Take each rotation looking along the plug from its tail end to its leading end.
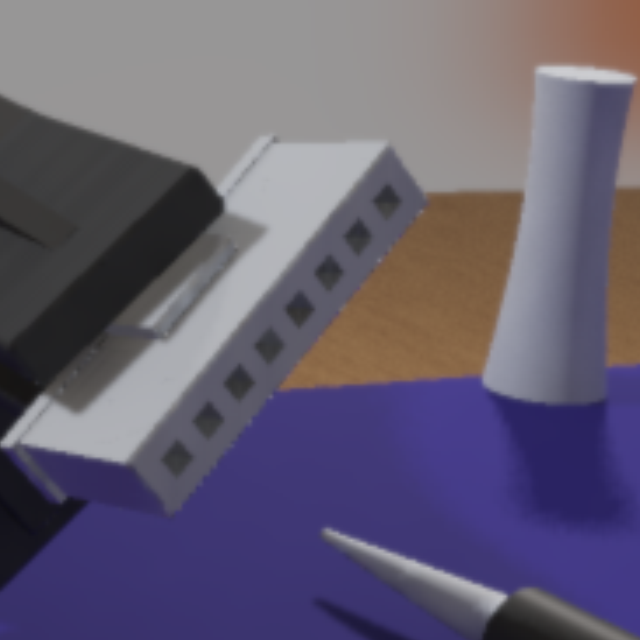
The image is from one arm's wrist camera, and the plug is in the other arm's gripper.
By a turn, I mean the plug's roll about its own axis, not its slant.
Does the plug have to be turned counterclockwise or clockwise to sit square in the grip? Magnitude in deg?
0°
